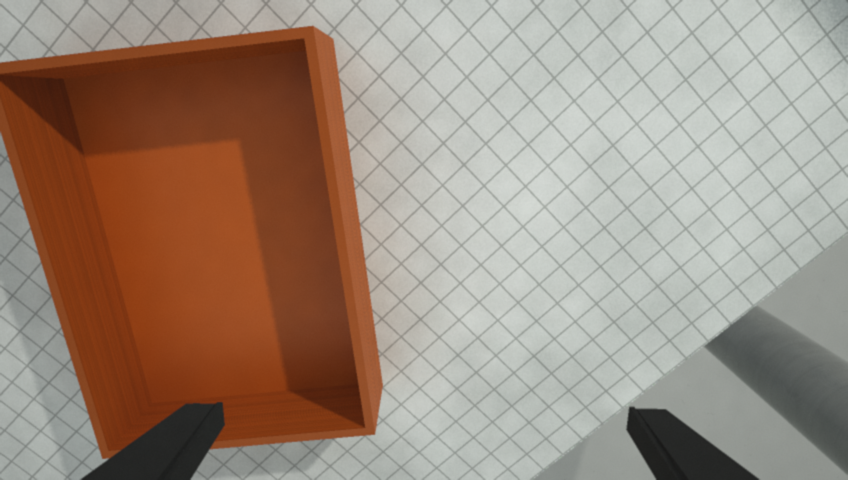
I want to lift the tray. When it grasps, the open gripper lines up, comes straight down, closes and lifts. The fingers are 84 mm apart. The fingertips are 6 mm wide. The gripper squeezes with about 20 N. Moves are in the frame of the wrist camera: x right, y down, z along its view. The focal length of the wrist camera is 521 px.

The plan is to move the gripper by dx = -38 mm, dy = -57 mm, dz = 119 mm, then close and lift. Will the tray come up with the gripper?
Yes

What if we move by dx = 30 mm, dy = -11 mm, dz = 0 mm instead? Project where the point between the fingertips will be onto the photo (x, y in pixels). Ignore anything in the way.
[569, 364]

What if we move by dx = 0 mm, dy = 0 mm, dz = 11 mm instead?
[425, 398]

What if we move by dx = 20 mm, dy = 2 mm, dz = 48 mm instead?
[489, 369]

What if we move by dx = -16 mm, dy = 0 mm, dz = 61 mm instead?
[375, 352]

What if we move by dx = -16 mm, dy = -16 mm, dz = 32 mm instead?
[364, 315]
